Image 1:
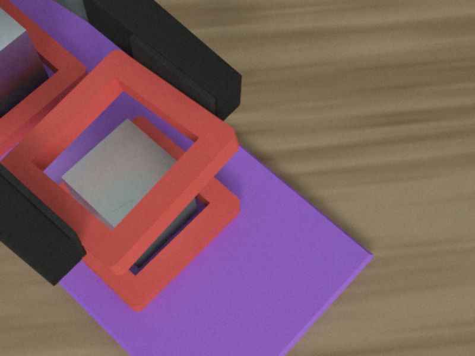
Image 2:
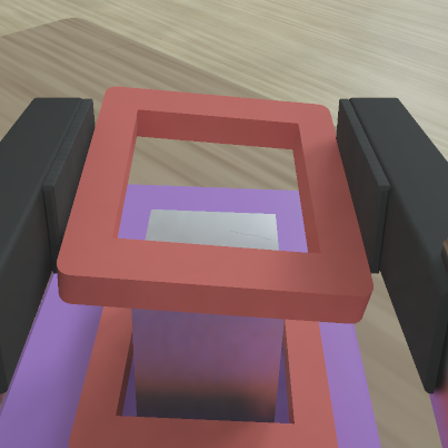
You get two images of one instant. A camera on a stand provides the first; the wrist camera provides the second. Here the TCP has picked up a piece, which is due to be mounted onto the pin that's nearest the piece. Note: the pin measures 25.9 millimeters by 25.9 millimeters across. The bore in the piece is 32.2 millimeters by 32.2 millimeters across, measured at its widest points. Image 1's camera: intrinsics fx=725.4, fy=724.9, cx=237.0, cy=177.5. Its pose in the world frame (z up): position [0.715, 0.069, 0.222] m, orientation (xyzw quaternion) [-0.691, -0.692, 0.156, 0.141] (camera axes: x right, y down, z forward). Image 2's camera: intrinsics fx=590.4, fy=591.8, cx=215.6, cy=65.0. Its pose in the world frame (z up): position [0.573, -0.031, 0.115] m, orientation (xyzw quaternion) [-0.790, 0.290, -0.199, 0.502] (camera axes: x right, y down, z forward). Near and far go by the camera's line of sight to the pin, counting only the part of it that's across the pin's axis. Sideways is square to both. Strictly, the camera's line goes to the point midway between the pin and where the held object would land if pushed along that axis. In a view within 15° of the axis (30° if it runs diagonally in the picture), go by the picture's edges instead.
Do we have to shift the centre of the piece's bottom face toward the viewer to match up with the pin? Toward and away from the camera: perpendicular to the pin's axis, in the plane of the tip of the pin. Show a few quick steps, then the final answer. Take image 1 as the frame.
Image 1: lower end at (122, 161), pin at (125, 174)
Image 2: lower end at (214, 200), pin at (210, 255)
Let g be the gap along the axis, d the offset away from image 1's camera, and s the offset to the right in image 1
s ≈ 0.4 mm
In image 1 it looks 3.5 mm out along the axis: 0.44 g + 0.9 d = 3.5
In image 2 it looks 9.6 mm out along the axis: 0.74 g - 0.61 d + 0.29 s = 9.6
Solving: g = 11.4 mm, d = -1.7 mm
=> No

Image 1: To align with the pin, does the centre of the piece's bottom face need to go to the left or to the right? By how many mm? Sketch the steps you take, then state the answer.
Lower end at (122, 161), pin at (125, 174)
Gap along the axis ≈ 11.4 mm
Pushed straight on, it lands at (128, 179)
Its miss has a component of 1.5 px to the right
Scale that way ≈ 3.58 px/mm
Offset = 1.5 / 3.58 = 0.4 mm
=> 0.4 mm left

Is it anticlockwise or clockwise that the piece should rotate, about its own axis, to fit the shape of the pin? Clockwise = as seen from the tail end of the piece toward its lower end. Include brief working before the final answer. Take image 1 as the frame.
Across its lower end, its midline runs from (60, 225) to (180, 101)
Matched to the pin, that would run from (58, 224) to (182, 102)
So it's rolled about 2° anticlockwise
=> Clockwise

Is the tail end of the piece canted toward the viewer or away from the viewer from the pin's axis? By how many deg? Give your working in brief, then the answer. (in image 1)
Lower end at (122, 161)
10 mm back along its center line: (109, 144)
If it were straight, that would be at (115, 145)
The difference has a component of 3.2 px away from the viewer
At about 3.45 px/mm, that's 3.2 / 3.45 = 0.9 mm
Its tail end leans asin(0.9 / 10) = 5° that way, so its lower end points toward the viewer
=> 5 degrees away
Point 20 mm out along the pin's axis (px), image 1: (112, 142)
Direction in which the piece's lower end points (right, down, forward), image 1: [0.18, 0.44, 0.88]
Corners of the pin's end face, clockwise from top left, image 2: (151, 209), (275, 214), (284, 313), (131, 307)
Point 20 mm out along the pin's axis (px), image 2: (213, 166)
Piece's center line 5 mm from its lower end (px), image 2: (217, 180)
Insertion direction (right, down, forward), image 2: [-0.02, 0.91, 0.42]
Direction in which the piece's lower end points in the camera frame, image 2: [-0.10, 0.84, 0.54]
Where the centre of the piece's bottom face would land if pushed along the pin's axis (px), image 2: (212, 249)

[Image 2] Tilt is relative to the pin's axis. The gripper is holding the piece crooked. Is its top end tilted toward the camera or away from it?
toward

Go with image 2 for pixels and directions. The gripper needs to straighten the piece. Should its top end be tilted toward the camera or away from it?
away
